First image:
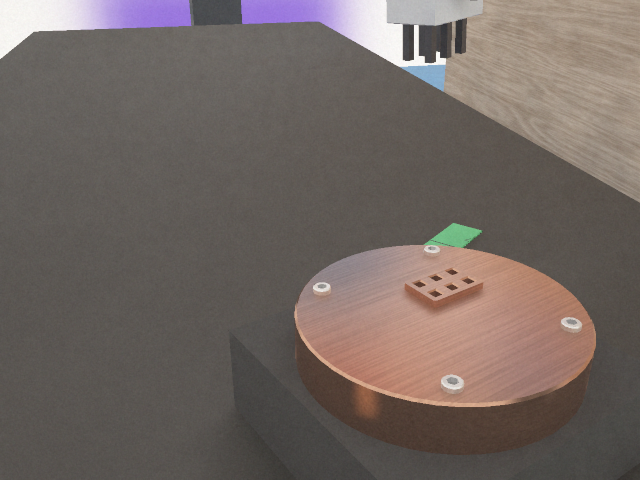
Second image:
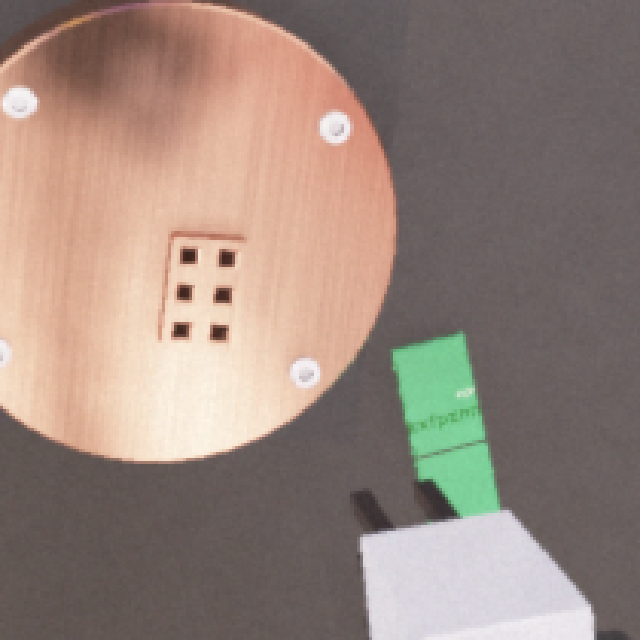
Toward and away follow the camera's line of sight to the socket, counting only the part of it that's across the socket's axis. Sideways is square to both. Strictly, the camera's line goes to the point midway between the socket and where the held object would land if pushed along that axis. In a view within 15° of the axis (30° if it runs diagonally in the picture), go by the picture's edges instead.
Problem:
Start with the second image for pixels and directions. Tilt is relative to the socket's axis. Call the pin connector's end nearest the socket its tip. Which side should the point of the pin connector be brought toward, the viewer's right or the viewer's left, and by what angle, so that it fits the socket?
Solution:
The viewer's right, 3°
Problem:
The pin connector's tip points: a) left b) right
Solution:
a
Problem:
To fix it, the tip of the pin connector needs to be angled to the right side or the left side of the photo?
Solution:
It needs to be angled to the right side.
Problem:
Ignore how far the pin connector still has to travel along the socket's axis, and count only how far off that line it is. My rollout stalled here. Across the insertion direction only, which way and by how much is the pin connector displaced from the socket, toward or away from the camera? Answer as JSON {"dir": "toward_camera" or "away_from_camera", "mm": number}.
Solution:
{"dir": "toward_camera", "mm": 3.2}
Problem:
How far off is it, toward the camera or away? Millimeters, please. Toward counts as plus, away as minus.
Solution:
+3.2 mm
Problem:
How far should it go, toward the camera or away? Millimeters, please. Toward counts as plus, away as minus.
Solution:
-3.2 mm
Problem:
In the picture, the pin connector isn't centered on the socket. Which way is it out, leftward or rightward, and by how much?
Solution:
Rightward, 8.3 mm
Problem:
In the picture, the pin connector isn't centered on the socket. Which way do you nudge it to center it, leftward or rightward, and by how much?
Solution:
Leftward, 8.3 mm
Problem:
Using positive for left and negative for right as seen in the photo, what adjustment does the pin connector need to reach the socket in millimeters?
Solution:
+8.3 mm
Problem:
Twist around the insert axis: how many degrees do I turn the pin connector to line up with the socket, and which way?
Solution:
12°, clockwise
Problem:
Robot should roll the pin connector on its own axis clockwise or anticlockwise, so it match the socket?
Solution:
clockwise
